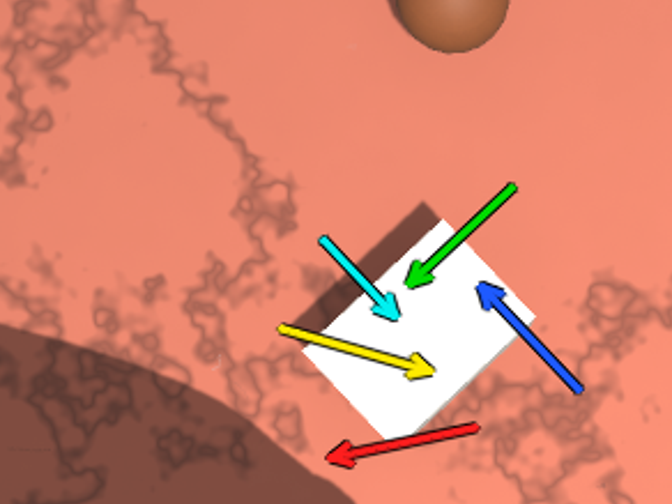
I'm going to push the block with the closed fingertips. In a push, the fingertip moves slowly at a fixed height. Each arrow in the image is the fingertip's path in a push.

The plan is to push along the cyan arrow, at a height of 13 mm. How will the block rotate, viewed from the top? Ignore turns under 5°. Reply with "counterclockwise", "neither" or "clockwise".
neither
